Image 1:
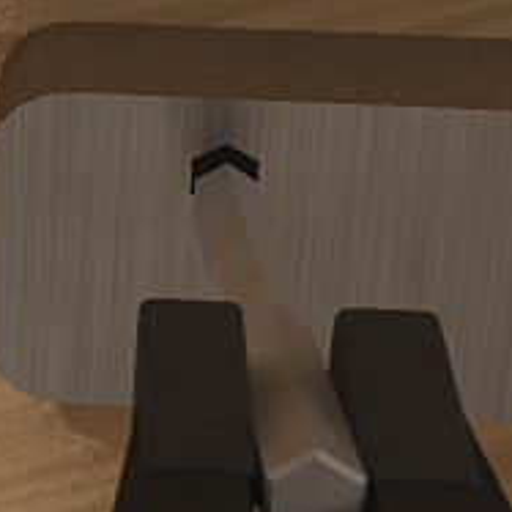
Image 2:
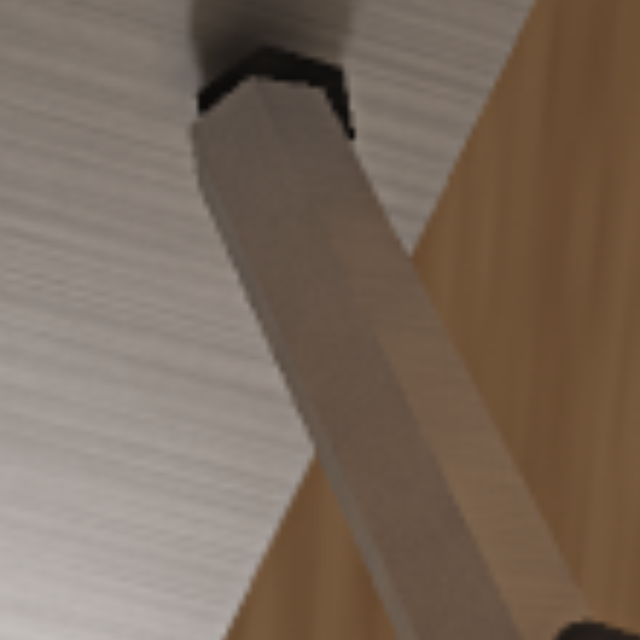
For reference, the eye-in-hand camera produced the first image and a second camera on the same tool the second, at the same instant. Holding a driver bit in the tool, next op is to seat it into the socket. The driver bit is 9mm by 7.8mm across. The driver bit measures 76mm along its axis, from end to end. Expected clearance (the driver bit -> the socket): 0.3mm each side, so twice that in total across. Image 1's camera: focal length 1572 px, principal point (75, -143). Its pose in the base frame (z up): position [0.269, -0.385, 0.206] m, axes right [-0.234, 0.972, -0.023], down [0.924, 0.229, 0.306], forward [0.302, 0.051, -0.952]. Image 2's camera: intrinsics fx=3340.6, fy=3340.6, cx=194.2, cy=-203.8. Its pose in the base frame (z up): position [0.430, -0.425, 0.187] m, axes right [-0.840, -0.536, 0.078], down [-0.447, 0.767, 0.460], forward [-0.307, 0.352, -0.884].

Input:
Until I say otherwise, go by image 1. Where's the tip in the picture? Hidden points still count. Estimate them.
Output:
(225, 197)
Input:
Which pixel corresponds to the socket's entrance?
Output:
(224, 178)
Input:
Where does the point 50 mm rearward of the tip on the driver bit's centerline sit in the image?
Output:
(273, 365)
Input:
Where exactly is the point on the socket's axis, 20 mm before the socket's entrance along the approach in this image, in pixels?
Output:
(236, 266)
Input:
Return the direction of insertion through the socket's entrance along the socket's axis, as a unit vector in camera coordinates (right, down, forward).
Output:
[0.02, -0.31, 0.95]
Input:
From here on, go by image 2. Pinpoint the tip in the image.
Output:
(257, 132)
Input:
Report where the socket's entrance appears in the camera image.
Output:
(275, 116)
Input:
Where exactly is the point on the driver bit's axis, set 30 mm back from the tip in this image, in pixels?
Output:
(436, 507)
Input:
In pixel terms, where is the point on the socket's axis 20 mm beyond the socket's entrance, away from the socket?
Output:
(315, 331)
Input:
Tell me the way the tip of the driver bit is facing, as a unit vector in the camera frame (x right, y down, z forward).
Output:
[-0.27, -0.52, 0.81]
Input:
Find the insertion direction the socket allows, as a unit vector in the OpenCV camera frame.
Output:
[-0.08, -0.46, 0.88]
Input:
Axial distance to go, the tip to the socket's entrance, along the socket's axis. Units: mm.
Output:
2 mm
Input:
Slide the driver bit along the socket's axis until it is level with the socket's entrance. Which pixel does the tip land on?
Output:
(253, 109)
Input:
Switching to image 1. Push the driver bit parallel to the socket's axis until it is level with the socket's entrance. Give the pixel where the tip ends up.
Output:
(223, 187)
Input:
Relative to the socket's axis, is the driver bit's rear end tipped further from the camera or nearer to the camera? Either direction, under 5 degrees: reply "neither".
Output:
Nearer
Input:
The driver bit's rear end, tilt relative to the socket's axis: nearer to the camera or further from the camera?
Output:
Nearer
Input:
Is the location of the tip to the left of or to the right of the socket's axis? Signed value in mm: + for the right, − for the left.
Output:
0
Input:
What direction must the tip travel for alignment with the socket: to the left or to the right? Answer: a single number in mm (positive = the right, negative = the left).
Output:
0
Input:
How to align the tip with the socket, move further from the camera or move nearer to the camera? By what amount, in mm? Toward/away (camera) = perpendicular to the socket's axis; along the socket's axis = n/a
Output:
Nearer, 1 mm
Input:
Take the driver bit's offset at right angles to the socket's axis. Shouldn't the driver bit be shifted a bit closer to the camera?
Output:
Yes
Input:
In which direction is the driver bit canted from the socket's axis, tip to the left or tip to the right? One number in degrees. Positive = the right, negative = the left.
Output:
-2.8
